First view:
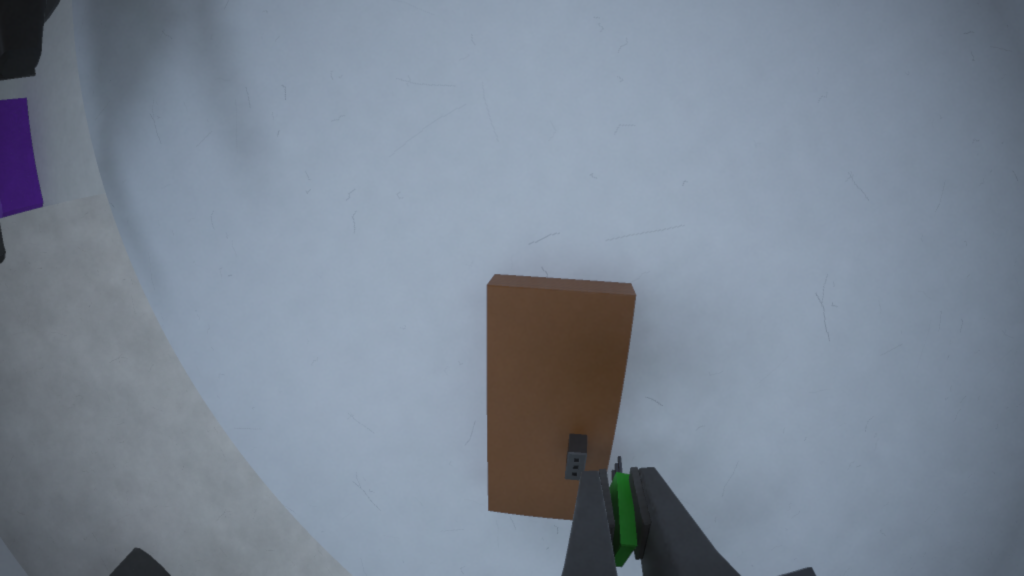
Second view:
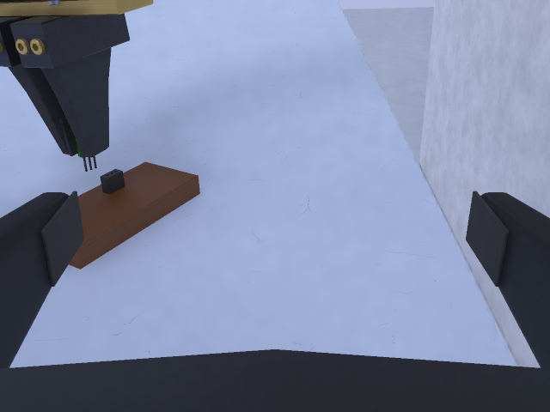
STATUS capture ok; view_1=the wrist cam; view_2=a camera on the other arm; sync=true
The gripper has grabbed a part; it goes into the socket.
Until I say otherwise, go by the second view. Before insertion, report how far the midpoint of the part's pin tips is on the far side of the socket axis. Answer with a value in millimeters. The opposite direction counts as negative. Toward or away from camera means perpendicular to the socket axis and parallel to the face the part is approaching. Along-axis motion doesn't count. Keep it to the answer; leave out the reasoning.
6
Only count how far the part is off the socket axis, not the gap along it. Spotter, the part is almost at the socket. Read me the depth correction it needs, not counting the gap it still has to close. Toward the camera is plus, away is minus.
+6 mm
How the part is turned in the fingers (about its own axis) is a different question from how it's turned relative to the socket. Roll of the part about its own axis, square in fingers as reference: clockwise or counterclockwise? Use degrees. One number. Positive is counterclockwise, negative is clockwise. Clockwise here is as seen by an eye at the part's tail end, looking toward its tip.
-14
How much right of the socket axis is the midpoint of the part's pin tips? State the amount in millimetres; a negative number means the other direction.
-9
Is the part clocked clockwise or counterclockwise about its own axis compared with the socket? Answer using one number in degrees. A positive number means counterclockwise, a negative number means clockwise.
-9
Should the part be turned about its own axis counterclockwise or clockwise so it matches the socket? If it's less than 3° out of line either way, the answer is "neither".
Counterclockwise
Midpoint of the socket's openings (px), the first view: (575, 467)
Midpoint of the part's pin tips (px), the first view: (616, 464)
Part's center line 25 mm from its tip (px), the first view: (620, 541)
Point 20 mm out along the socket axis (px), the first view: (572, 524)
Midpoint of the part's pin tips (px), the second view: (91, 169)
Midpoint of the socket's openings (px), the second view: (111, 173)
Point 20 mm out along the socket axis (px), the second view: (104, 133)
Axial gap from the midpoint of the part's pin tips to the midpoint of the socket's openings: 1 mm
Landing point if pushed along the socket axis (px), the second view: (91, 171)
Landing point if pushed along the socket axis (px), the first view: (615, 462)
